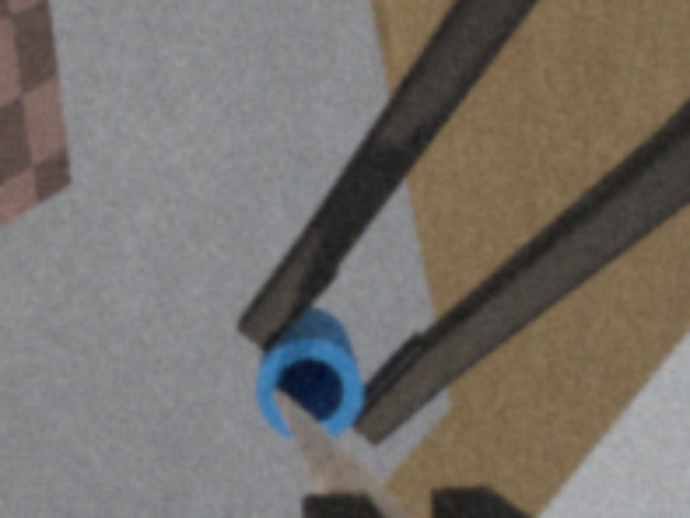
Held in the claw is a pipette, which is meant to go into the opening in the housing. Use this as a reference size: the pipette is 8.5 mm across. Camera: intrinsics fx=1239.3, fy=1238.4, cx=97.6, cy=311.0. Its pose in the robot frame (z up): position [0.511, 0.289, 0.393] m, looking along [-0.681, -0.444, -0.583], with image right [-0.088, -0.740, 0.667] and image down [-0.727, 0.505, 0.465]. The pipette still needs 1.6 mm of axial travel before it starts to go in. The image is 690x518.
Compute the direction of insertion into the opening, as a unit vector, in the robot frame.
[-0.59, -0.61, -0.53]
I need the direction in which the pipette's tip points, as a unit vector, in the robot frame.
[-0.53, -0.49, -0.69]
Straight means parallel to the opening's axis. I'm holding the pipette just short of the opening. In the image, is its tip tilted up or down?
Up
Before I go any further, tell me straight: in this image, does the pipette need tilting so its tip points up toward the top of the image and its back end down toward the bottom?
No
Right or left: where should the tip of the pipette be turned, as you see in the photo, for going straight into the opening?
right
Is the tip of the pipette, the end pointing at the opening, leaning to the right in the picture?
No
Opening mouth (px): (309, 391)
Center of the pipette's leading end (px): (275, 392)
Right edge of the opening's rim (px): (344, 392)
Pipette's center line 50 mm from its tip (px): (335, 470)
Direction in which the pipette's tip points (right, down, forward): [-0.05, -0.19, 0.98]
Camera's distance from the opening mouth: 25.2 cm
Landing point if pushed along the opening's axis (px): (275, 390)
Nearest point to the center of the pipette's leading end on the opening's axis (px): (309, 392)
